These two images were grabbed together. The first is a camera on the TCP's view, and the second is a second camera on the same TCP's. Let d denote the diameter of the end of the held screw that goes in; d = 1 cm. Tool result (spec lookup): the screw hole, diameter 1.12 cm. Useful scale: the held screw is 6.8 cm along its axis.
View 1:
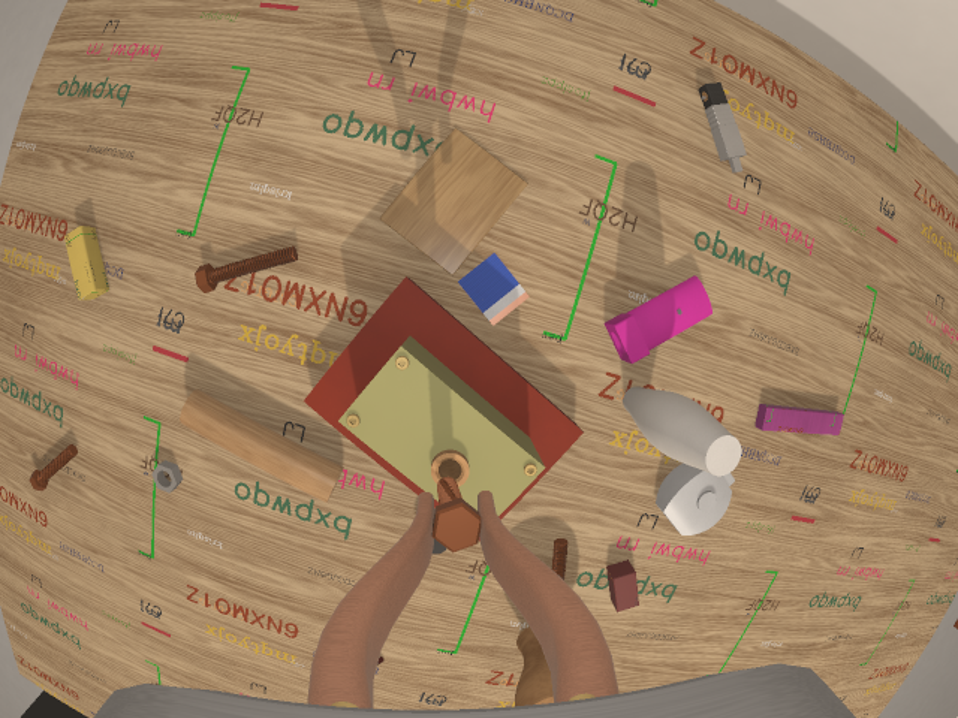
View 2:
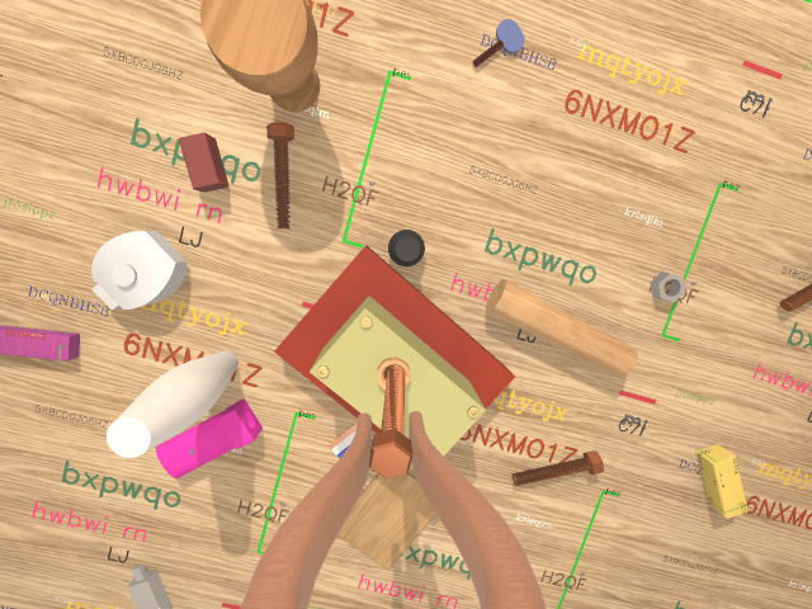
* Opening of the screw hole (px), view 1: [450, 471]
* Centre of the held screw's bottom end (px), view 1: [447, 486]
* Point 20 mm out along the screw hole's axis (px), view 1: [450, 487]
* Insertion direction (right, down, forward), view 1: [-0.06, -0.14, 0.99]
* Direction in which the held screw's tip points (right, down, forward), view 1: [-0.11, 0.05, 0.99]
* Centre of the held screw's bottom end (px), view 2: [396, 373]
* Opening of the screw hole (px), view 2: [393, 375]
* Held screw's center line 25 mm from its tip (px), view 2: [394, 399]
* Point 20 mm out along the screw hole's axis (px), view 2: [394, 388]
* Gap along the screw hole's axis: 8.6 mm
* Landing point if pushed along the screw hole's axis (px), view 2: [396, 368]
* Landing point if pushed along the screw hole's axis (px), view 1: [447, 479]
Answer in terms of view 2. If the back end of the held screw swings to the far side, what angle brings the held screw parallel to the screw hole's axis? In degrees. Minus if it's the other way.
-11
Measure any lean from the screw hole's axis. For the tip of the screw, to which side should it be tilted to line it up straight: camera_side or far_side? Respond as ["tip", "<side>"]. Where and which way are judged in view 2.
["tip", "far_side"]
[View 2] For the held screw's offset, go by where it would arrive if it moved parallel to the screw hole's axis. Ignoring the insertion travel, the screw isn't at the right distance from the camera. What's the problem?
It's too close to the camera.
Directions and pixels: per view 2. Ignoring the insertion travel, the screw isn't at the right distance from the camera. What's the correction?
Move it farther from the camera.
